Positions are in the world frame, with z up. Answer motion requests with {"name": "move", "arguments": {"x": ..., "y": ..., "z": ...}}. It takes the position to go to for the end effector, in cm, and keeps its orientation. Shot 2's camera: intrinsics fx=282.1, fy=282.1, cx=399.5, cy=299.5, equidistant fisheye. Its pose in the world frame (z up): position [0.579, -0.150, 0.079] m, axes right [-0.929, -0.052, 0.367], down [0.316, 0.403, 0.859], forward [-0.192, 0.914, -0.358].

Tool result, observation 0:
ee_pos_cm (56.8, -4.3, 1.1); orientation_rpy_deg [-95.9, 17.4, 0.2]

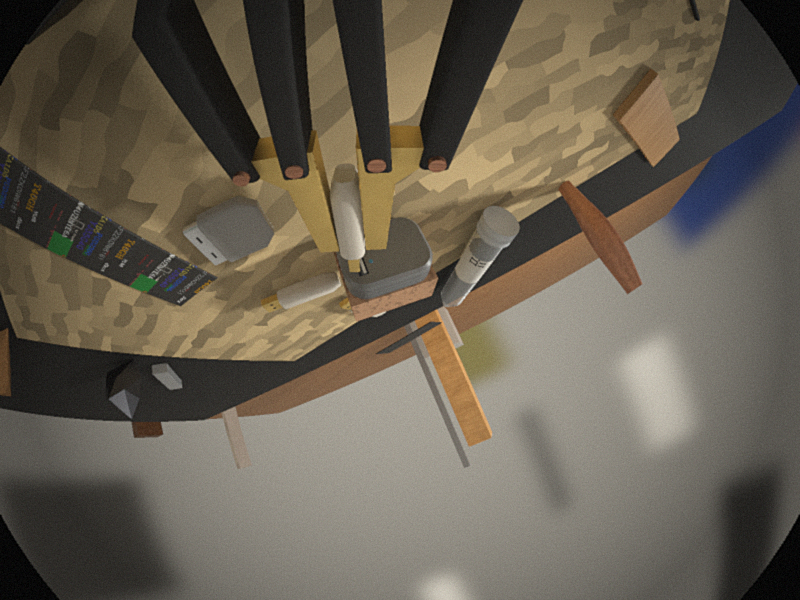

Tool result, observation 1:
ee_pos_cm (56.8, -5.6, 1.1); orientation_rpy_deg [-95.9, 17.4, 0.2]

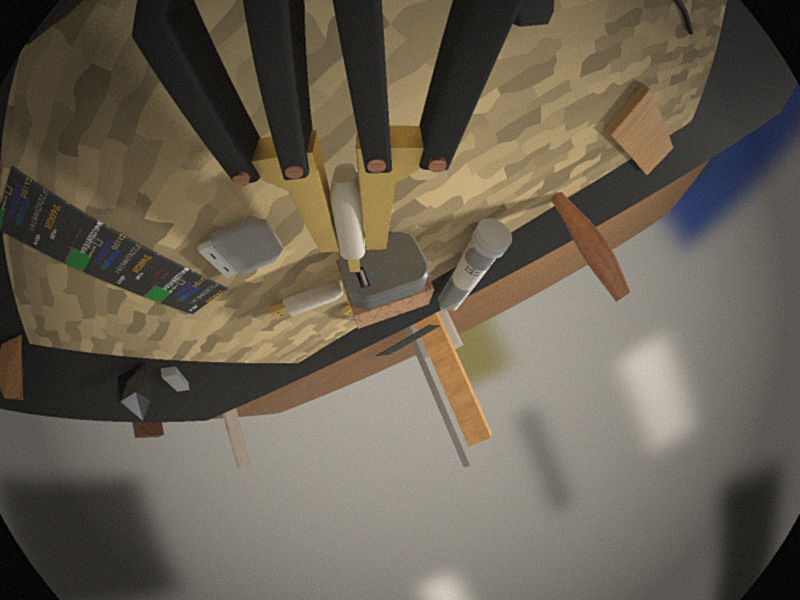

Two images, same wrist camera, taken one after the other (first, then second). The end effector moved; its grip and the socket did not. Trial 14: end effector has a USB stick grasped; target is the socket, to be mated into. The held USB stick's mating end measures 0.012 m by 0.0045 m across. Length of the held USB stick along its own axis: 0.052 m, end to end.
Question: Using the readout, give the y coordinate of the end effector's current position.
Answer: -5.6 cm

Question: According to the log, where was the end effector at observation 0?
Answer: (56.8, -4.3, 1.1)
